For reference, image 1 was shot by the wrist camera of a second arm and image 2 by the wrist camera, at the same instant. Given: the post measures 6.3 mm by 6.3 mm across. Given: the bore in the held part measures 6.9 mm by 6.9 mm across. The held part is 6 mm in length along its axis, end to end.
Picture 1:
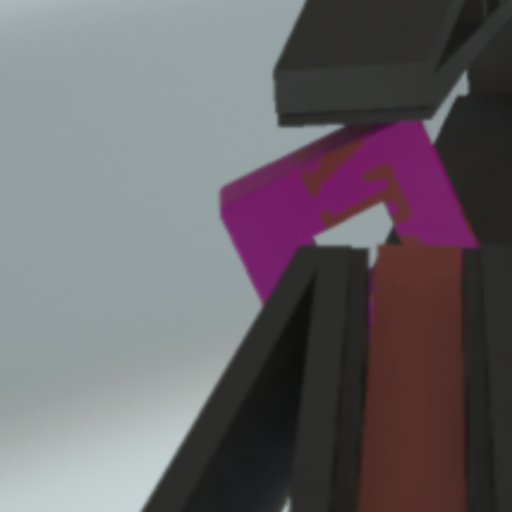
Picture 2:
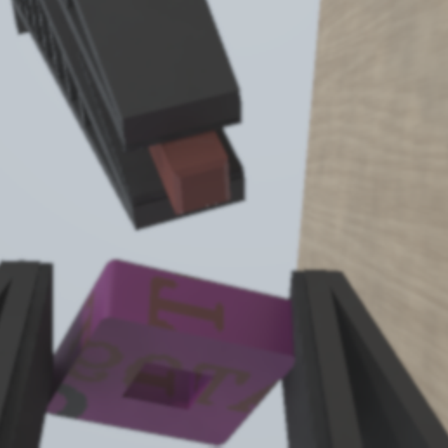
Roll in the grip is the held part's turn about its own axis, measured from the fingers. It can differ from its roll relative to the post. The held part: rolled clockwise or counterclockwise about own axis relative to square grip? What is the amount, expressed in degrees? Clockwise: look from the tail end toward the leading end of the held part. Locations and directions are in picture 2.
19° clockwise

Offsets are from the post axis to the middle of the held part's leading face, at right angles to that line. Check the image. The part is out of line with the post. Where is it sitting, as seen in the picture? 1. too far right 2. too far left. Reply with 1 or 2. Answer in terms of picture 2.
2

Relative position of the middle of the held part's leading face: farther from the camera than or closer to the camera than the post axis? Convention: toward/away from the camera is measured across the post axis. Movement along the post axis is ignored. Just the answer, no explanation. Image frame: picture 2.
farther

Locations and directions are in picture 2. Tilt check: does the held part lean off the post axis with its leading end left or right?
right

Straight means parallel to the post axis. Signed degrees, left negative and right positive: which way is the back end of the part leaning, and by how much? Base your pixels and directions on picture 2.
-20°

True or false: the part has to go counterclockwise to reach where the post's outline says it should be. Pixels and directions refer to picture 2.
True.

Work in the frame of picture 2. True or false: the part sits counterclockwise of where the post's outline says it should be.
False.
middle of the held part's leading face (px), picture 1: x=363, y=255
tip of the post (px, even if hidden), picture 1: x=418, y=274
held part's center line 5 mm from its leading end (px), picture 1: x=356, y=237
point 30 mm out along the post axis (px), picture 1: x=423, y=75
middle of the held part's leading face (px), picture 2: x=170, y=327
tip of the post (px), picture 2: x=203, y=189
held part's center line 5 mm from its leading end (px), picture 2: x=168, y=375
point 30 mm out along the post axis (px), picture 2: x=309, y=419
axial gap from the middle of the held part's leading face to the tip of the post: 12.4 mm
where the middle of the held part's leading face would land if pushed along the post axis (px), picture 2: x=139, y=241
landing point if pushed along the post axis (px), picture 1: x=354, y=354

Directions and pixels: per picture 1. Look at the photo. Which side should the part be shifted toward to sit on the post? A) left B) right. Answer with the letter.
B

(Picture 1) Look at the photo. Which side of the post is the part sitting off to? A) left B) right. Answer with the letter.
A
